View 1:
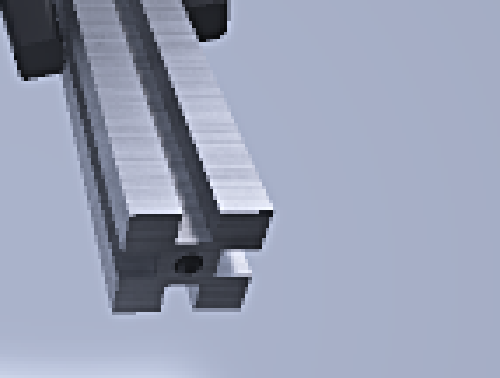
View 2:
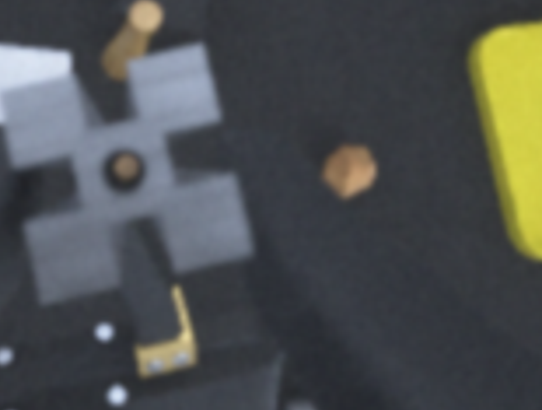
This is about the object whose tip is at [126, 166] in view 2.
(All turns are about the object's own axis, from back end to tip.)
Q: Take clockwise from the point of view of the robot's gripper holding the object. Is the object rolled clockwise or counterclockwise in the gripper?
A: counterclockwise
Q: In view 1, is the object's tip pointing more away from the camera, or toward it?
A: toward
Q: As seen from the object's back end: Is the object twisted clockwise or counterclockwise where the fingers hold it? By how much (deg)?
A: 13 degrees counterclockwise
